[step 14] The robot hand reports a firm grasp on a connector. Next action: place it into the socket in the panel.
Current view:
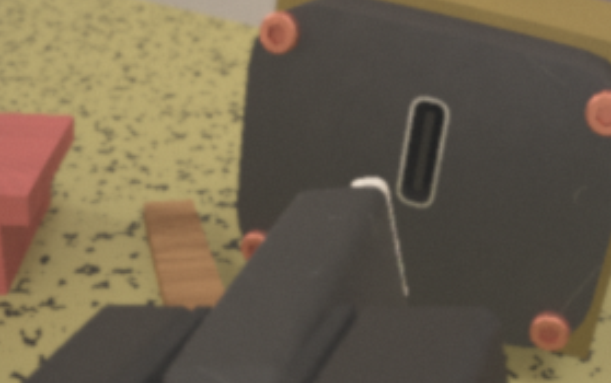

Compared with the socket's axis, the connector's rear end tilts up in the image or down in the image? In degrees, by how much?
Down, 1 deg

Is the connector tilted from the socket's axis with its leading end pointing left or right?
Left

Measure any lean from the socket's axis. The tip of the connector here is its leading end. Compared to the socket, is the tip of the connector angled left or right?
Left.

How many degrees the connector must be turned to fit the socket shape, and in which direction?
18° clockwise

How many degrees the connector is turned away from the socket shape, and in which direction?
18° counterclockwise

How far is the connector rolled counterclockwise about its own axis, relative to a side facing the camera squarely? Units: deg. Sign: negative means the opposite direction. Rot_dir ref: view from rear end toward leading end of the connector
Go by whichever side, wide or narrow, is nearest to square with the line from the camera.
34

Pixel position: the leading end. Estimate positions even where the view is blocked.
(379, 242)

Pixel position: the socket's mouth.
(422, 153)

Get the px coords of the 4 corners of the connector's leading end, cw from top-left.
(349, 179), (386, 176), (409, 301), (374, 303)

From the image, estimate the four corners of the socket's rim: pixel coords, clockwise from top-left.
(415, 97), (447, 105), (429, 206), (398, 198)

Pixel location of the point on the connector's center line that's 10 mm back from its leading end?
(359, 282)

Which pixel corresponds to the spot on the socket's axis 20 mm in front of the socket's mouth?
(380, 199)

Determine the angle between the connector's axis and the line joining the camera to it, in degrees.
29 deg

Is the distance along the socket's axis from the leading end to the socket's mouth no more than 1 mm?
No

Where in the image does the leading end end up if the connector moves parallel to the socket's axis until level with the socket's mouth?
(452, 152)

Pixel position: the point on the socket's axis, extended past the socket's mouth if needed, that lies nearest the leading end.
(342, 242)
